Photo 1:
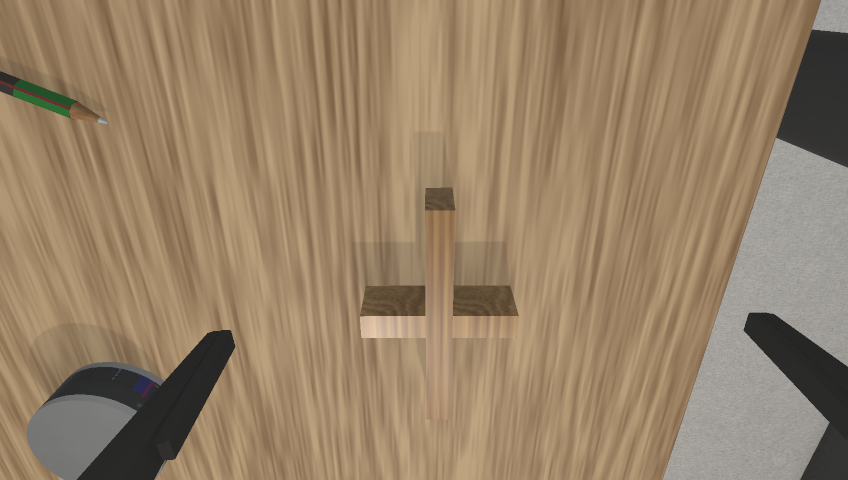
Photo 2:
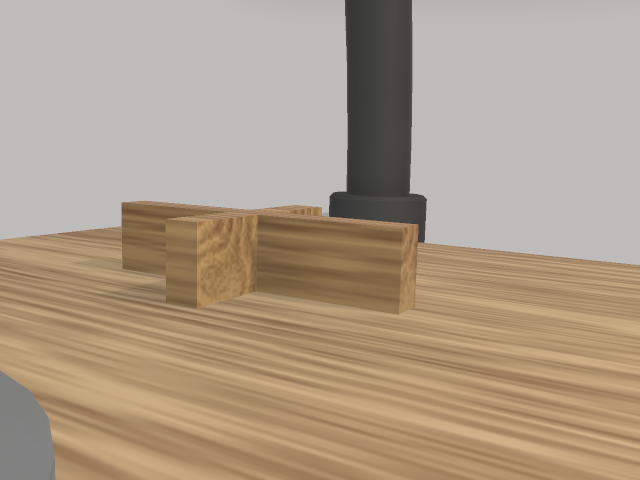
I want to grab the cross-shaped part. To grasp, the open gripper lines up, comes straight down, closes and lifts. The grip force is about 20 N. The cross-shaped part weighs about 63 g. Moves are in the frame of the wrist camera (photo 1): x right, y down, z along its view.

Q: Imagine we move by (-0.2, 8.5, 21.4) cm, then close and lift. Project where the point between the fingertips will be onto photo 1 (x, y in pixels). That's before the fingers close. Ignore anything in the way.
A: (440, 401)

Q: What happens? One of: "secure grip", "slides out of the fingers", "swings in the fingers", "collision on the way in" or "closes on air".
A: secure grip

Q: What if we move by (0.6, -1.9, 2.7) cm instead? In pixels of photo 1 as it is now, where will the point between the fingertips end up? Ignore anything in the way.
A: (494, 238)

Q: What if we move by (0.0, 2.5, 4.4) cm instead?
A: (467, 386)

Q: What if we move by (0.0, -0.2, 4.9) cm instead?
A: (466, 292)

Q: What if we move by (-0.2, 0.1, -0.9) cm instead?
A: (484, 342)

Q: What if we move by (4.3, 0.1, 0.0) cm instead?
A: (692, 331)

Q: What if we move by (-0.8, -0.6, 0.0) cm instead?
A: (450, 300)

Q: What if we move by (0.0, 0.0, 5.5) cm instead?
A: (464, 298)
